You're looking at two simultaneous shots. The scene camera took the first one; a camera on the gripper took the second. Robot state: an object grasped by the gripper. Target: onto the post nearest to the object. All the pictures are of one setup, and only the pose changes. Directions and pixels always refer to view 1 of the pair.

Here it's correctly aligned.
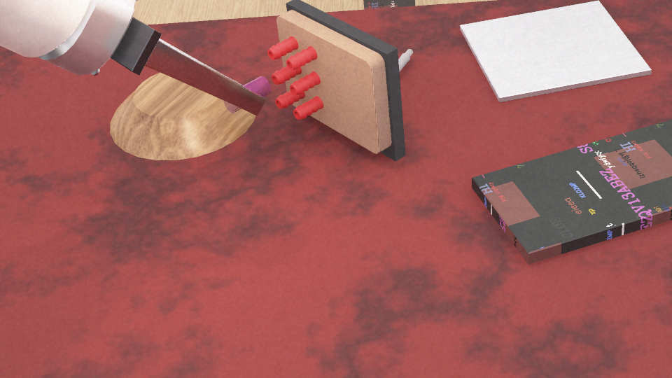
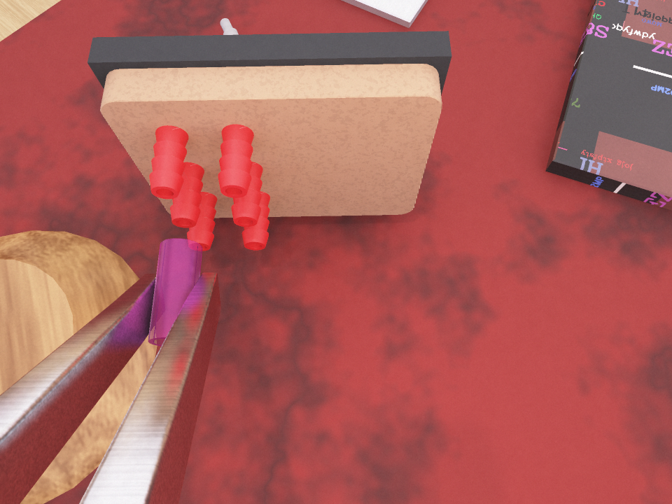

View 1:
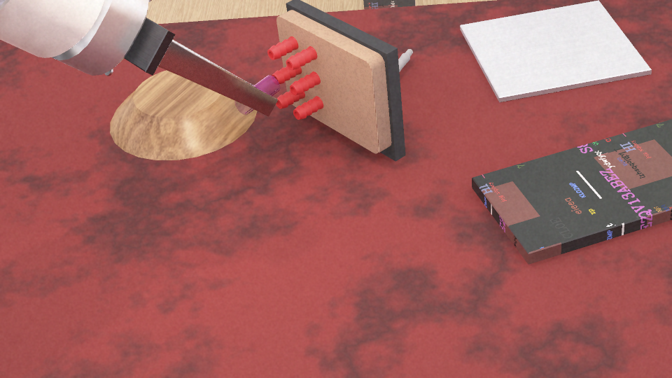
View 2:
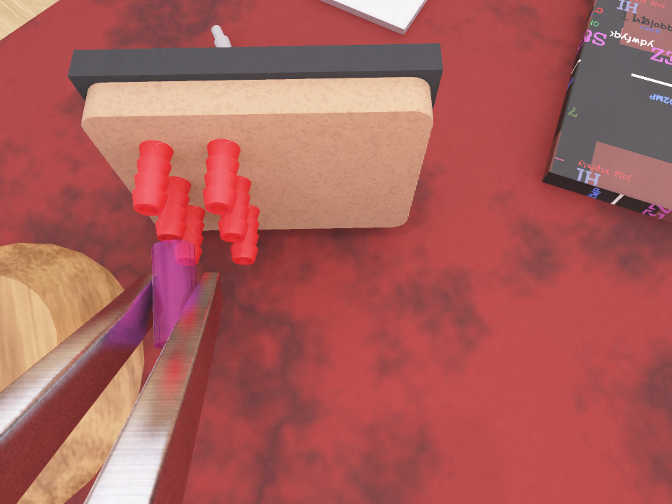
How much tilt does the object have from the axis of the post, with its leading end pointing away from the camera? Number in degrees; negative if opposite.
+3.8
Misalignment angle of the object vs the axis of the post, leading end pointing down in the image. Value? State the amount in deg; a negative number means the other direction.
-7.0
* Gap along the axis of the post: 1.9 mm
